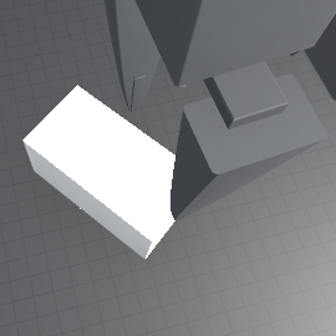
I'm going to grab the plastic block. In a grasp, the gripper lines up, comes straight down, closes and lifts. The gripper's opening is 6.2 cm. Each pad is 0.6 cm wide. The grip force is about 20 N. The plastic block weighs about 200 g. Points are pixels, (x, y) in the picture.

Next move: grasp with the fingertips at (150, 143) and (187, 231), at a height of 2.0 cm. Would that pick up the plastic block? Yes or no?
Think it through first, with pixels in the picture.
Way in: clear.
The fingers overlap it by 2.9 cm from their tips.
They meet a corner or a slope.
That's too steep for friction to hold.
Answer: No
